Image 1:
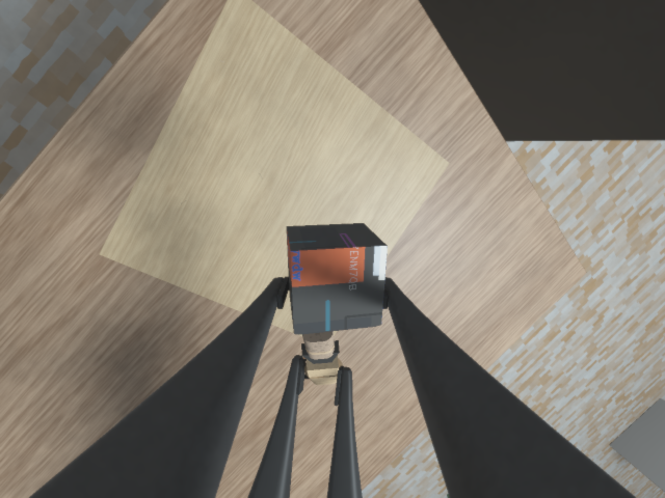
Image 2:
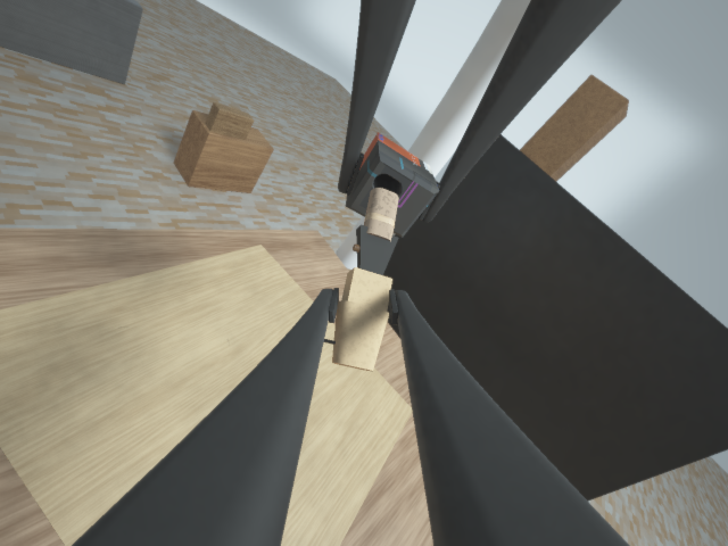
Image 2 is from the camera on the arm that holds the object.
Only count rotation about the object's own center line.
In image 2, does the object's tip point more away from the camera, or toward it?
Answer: away
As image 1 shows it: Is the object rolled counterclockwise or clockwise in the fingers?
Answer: counterclockwise
